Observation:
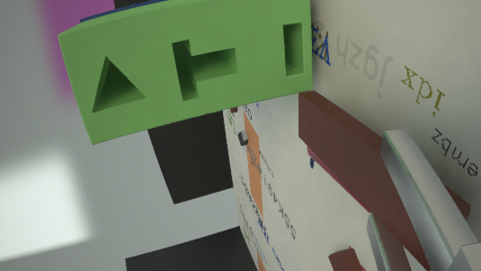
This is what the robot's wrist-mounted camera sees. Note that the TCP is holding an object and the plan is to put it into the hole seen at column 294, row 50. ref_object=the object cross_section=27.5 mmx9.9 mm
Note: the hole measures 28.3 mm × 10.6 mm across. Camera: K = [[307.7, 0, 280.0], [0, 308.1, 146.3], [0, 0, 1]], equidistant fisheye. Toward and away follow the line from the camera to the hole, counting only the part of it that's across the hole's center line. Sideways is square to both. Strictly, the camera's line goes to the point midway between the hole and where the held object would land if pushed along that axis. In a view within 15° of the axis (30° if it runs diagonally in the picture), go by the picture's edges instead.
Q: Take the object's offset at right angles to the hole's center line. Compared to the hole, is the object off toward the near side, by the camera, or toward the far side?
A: Toward the far side, 27.2 mm.
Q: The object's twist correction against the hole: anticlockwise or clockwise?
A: The twist correction is anticlockwise.
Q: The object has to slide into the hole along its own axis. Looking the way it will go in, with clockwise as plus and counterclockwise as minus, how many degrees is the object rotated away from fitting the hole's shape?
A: +2°
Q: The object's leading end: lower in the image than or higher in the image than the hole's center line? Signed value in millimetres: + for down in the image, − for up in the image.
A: 25.6
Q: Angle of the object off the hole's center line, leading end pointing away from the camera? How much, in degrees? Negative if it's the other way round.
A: 0
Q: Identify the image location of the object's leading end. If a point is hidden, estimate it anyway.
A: [305, 113]
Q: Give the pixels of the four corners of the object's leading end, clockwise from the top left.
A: [299, 94], [311, 91], [310, 131], [299, 133]
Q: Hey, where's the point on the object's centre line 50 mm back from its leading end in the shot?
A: [355, 156]
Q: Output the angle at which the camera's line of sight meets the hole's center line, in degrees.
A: 28°
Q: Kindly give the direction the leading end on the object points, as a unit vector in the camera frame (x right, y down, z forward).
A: [-0.39, -0.47, 0.79]
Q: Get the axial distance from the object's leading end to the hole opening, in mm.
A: 2.7 mm
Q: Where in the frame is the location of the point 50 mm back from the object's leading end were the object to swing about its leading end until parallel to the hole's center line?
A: [355, 156]
